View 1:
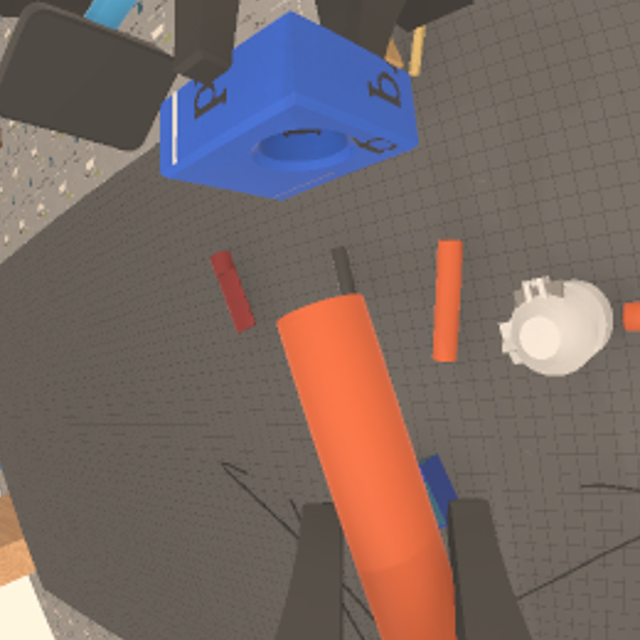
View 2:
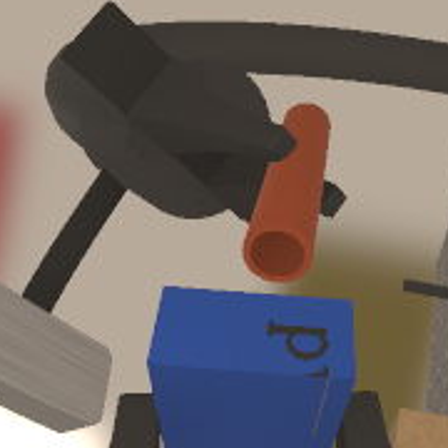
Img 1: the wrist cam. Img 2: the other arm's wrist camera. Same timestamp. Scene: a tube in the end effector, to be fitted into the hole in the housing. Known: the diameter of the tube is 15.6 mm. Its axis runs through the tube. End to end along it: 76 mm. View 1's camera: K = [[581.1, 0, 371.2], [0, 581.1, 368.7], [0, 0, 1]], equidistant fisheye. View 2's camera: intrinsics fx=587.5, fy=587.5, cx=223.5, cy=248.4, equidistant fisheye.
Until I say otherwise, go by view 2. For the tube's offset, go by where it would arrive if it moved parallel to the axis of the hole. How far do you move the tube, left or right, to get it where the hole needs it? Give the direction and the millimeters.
4.0 mm left
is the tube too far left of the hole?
no
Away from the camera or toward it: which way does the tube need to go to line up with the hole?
away
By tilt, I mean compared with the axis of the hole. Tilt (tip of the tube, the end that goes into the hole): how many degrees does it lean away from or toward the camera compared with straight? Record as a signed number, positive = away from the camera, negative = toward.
-11°
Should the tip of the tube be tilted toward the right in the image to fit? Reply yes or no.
yes
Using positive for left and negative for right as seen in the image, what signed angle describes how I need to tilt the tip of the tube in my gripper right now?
-6°
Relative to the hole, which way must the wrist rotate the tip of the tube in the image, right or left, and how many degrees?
Right, 6 degrees
